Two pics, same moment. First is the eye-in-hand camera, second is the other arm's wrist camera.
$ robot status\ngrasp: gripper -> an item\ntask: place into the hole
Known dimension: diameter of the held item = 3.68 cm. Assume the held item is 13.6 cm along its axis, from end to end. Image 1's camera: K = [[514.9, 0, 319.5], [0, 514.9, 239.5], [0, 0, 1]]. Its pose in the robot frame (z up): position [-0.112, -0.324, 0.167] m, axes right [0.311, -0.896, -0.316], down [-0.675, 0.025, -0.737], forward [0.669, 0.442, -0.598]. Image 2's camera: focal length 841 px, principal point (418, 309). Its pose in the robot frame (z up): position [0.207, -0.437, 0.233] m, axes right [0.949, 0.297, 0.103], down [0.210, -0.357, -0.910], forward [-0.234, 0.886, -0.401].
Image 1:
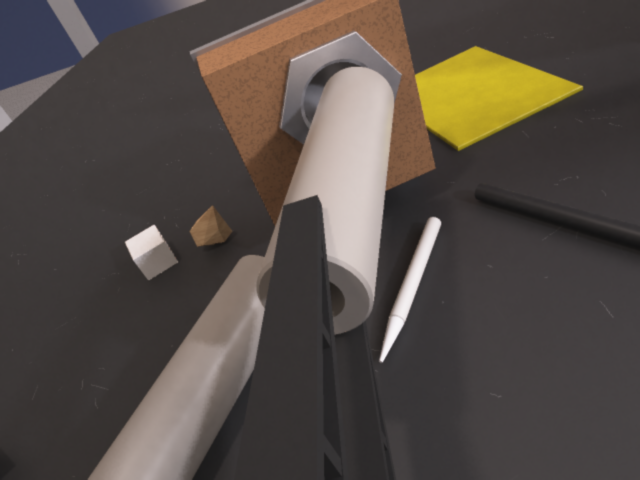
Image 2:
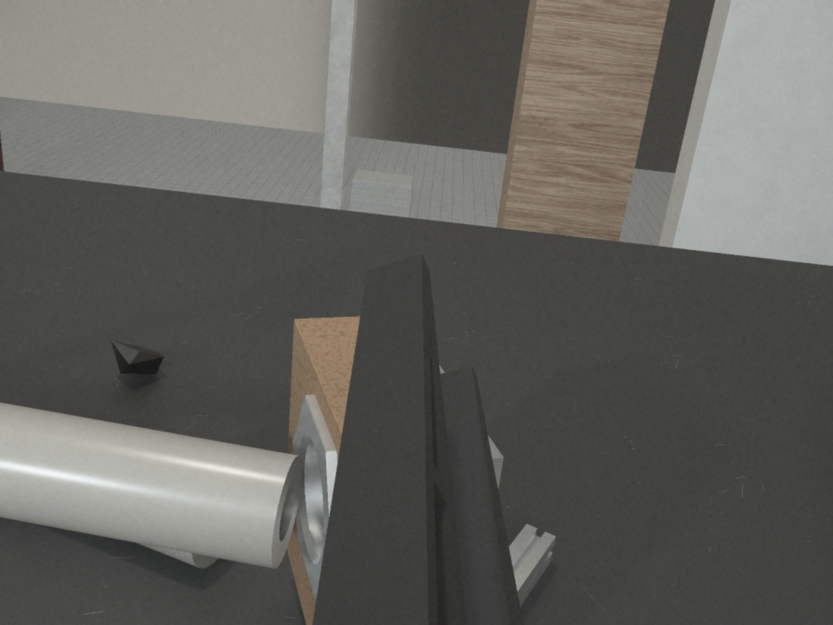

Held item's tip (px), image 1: (357, 102)
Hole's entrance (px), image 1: (341, 101)
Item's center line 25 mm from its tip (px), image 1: (352, 125)
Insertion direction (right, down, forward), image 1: [-0.26, -0.54, 0.80]
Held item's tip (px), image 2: (287, 511)
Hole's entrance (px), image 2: (310, 497)
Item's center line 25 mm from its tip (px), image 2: (214, 497)
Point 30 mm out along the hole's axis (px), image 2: (219, 507)
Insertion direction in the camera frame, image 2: [0.95, -0.03, 0.32]
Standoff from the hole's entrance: 8.7 mm
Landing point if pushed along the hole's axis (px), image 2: (313, 508)
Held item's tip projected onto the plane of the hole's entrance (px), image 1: (352, 96)
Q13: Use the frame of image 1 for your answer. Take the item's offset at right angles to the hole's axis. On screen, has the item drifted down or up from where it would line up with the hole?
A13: Up
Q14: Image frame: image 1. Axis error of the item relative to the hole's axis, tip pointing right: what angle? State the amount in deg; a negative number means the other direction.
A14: +23.9
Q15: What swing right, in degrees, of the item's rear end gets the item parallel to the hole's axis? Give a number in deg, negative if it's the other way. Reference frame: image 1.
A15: +23.9
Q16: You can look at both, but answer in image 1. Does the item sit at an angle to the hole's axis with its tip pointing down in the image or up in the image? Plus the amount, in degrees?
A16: 6.8° up
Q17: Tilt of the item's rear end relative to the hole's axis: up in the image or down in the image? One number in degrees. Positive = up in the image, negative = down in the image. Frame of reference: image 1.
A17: -6.8
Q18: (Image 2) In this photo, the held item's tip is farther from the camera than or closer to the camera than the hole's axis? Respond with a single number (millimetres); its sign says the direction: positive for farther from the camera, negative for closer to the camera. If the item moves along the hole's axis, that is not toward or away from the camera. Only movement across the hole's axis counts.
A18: -4.9
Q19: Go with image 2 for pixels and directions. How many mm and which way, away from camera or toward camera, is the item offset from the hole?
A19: 4.9 mm toward the camera.
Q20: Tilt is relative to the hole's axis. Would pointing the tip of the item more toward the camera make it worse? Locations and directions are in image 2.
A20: Yes
